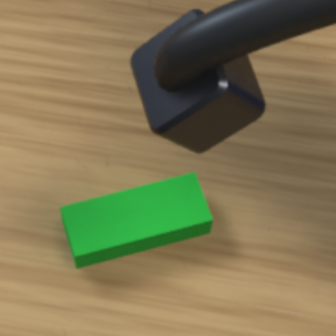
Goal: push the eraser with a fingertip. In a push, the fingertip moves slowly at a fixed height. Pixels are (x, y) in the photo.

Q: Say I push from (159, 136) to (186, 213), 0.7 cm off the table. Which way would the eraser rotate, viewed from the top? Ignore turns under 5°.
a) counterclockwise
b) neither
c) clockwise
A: c
